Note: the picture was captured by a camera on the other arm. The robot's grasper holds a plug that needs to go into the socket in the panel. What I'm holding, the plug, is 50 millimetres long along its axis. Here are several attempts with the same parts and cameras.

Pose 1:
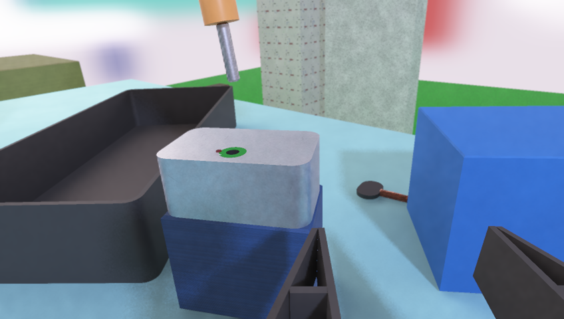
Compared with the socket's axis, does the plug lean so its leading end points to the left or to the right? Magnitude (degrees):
6° right
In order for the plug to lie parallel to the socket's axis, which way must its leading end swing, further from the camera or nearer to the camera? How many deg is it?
6° further
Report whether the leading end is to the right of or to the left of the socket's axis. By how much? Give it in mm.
2.9 mm right
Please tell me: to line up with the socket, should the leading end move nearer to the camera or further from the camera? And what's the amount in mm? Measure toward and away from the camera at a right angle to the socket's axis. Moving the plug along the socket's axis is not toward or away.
2.0 mm nearer
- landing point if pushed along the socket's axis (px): (240, 149)
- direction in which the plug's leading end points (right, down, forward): [0.17, 0.94, 0.31]

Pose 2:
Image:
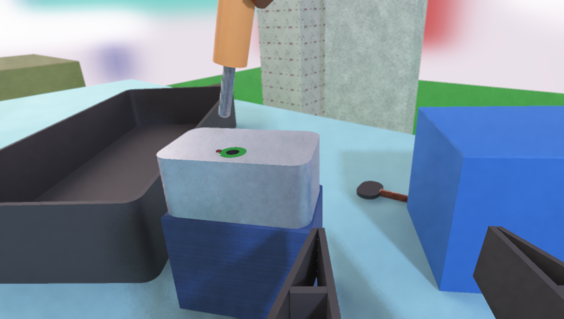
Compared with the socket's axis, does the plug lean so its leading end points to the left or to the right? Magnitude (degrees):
12° left
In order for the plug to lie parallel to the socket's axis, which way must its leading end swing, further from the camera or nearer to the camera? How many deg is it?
6° nearer
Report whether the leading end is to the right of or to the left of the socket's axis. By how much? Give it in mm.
1.6 mm left
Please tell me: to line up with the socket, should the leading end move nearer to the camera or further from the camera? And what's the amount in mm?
3.5 mm nearer
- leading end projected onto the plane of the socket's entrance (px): (227, 149)
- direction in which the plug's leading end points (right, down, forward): [-0.18, 0.88, 0.44]

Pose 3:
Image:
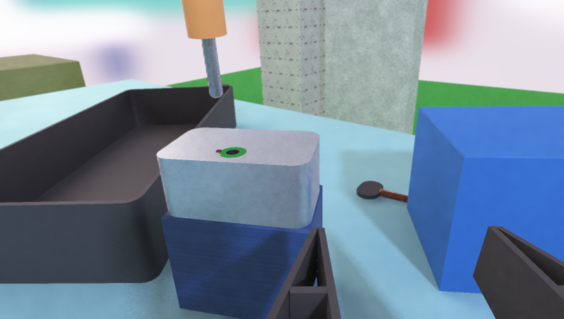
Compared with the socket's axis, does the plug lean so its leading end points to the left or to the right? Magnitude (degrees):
2° right
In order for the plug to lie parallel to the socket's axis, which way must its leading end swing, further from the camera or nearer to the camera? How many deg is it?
6° nearer
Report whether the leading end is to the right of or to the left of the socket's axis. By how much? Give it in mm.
3.1 mm left
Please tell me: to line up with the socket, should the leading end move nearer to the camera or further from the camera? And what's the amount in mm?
4.9 mm further
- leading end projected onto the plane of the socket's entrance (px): (224, 158)
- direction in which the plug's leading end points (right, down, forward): [0.05, 0.87, 0.50]

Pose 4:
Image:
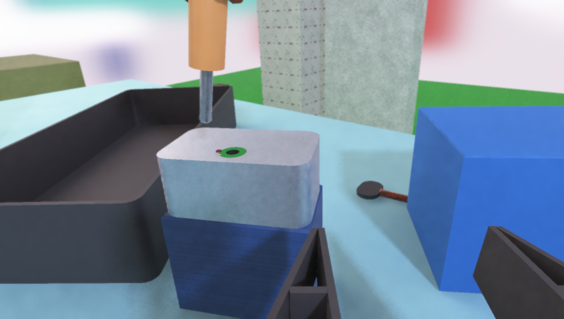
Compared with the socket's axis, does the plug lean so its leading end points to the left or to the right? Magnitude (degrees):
9° left
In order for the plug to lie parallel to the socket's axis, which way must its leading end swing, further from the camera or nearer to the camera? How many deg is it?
5° nearer
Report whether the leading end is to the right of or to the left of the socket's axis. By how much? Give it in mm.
7.8 mm left
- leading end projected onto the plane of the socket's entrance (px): (209, 154)
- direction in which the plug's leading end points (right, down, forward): [-0.12, 0.89, 0.44]

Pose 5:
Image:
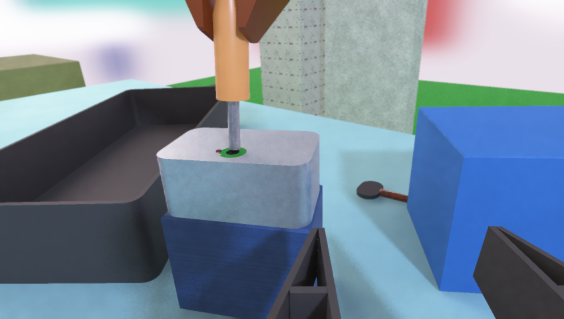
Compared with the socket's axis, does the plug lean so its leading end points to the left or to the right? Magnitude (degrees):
4° left
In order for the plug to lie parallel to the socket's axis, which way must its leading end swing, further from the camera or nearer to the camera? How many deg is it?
3° further
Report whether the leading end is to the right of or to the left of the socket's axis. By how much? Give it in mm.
0.8 mm right
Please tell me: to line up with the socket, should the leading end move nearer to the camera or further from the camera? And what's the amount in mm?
1.2 mm nearer
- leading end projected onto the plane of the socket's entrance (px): (234, 150)
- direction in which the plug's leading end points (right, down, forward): [-0.02, 0.94, 0.33]

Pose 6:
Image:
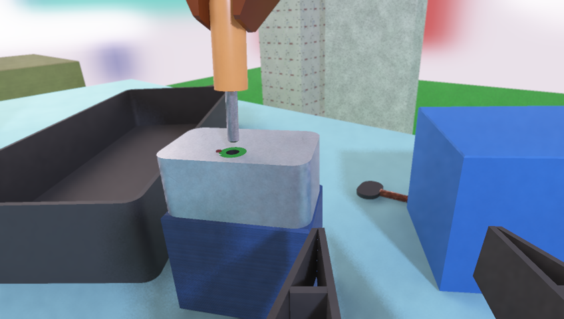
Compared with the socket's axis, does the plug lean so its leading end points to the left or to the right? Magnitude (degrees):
3° left
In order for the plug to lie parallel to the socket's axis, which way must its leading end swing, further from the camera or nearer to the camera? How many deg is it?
3° further
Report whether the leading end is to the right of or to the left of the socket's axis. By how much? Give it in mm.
0.6 mm right
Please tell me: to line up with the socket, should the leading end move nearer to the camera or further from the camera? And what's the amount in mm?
1.3 mm nearer
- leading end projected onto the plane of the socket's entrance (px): (234, 150)
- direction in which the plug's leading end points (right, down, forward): [0.00, 0.94, 0.33]
